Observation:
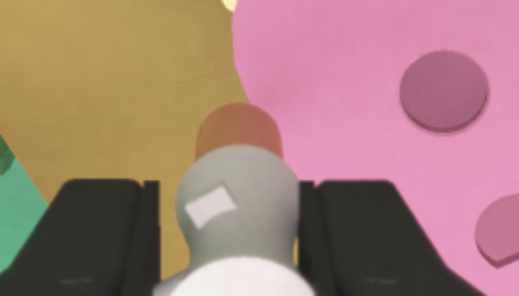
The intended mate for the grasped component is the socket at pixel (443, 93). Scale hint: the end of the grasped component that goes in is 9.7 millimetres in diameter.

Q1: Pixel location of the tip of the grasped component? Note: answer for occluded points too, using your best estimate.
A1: (239, 142)

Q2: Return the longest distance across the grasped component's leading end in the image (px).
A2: 81

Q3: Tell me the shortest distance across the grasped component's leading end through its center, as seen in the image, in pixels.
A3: 77

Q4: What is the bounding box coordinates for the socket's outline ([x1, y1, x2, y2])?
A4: [399, 51, 487, 133]

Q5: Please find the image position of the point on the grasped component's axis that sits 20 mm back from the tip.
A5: (240, 206)

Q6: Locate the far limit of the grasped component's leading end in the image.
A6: (233, 180)

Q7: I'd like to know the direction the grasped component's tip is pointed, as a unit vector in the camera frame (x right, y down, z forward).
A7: [-0.02, -0.33, 0.94]

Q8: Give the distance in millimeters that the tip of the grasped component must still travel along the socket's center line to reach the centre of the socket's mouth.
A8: 12.3 mm

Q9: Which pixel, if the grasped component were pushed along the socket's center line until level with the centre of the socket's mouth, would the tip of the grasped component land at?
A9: (253, 105)

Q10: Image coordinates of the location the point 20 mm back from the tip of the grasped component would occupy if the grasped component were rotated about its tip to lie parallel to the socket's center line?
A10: (209, 217)

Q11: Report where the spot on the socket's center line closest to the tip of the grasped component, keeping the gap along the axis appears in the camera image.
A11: (443, 130)

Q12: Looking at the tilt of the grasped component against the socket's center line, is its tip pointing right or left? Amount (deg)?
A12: 8° left

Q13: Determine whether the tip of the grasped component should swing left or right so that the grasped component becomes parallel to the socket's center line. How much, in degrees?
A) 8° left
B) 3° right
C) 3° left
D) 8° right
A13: D

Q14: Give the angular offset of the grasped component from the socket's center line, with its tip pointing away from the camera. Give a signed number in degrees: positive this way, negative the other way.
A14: 5

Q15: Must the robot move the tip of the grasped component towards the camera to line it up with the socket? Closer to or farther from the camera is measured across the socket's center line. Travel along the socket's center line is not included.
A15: Yes

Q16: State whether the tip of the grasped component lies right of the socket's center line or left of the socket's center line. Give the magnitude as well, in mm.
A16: 22.2 mm left

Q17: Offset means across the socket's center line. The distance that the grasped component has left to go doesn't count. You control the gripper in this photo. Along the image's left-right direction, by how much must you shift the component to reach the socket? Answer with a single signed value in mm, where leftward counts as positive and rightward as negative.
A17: -22.2 mm
